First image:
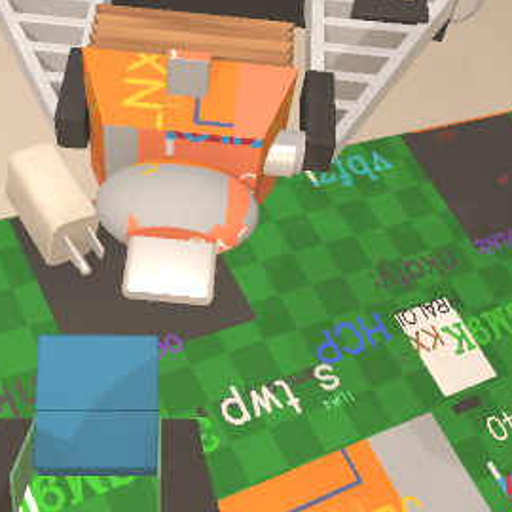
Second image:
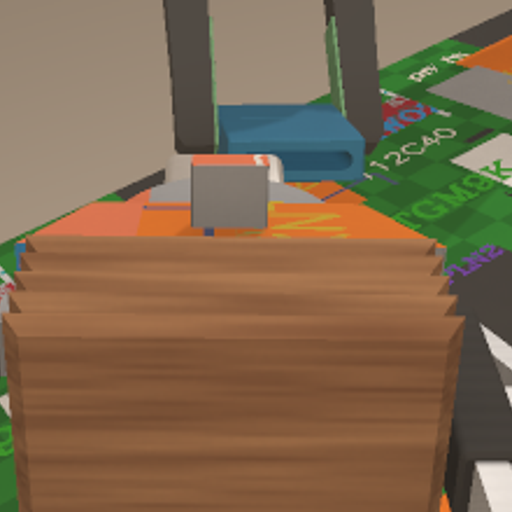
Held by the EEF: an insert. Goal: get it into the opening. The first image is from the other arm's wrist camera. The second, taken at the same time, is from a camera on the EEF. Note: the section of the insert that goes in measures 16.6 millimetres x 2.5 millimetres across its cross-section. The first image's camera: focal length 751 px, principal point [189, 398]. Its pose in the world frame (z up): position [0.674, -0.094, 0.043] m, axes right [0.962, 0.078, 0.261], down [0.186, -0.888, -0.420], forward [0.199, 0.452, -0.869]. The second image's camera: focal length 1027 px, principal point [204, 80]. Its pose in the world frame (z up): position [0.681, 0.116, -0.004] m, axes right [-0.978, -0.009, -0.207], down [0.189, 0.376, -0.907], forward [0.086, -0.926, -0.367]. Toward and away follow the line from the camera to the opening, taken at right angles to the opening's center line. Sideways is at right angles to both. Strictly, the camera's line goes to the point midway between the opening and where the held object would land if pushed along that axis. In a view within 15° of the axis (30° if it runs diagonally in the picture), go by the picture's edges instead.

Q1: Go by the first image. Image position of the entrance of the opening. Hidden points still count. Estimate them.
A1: [100, 341]
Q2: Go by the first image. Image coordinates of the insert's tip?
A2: [166, 297]
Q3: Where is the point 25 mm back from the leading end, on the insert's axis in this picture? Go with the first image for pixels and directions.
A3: [178, 195]
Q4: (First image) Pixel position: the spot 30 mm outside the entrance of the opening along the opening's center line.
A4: [104, 194]
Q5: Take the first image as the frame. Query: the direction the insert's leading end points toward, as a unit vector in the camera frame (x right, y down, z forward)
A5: [-0.08, 0.87, -0.48]
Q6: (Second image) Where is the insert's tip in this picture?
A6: [224, 161]
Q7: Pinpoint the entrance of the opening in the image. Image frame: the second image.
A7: [297, 160]
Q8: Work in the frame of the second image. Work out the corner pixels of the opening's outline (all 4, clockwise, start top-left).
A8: [242, 151], [351, 150], [351, 170], [241, 171]
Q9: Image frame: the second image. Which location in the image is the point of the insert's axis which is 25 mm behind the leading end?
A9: [226, 260]
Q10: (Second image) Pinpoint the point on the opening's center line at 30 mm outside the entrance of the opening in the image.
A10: [339, 227]
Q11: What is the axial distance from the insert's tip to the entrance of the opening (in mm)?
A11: 8
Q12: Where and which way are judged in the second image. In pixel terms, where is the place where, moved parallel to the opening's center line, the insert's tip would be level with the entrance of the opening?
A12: [218, 147]
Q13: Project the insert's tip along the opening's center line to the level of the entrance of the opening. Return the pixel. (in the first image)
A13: [166, 337]
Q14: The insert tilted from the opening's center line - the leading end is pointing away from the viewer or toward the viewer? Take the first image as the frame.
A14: Toward
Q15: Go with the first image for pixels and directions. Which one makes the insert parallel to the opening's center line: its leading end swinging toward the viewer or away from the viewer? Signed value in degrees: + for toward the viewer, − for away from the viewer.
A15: -12.3
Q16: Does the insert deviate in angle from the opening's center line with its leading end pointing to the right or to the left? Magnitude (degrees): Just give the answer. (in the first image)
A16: 5.7° left
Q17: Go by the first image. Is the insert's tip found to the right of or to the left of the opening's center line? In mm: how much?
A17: 12 mm right
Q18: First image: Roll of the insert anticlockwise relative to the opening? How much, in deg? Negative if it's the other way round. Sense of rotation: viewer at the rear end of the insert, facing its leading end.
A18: +0.6
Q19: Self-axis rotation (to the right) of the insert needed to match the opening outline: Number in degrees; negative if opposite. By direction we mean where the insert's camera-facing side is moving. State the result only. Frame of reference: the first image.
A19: -0.6
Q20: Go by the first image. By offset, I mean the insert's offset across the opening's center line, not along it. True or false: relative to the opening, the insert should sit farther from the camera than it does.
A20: True
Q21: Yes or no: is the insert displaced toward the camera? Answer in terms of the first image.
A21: Yes
